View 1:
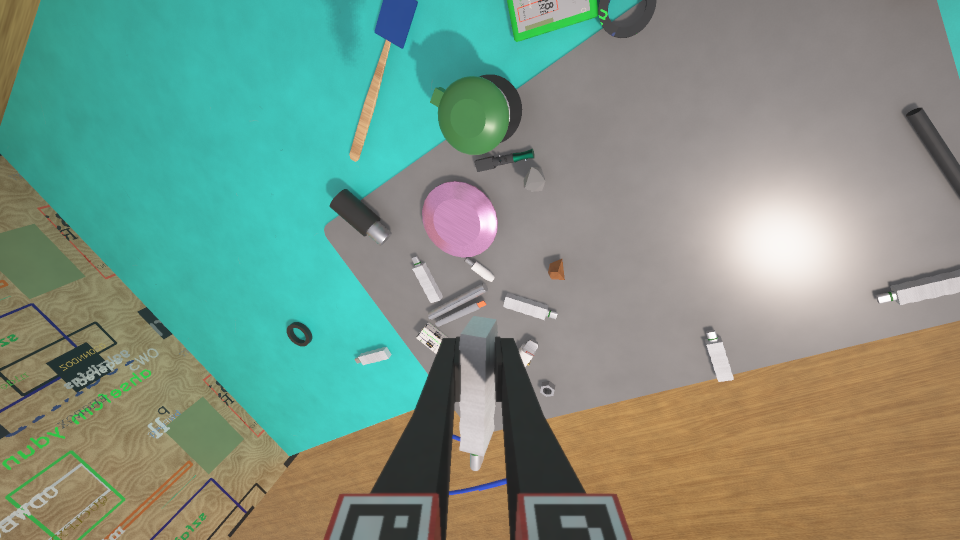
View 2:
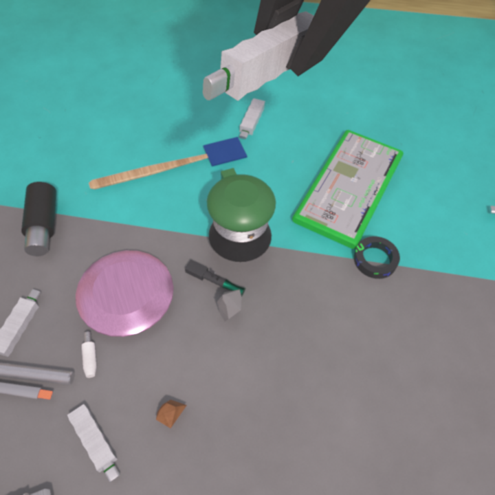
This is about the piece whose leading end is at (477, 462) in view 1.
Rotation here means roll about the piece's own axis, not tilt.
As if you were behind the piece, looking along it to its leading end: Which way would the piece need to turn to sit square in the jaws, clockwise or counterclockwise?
counterclockwise
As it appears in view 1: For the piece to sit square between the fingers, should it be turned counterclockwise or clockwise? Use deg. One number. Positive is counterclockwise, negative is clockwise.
17
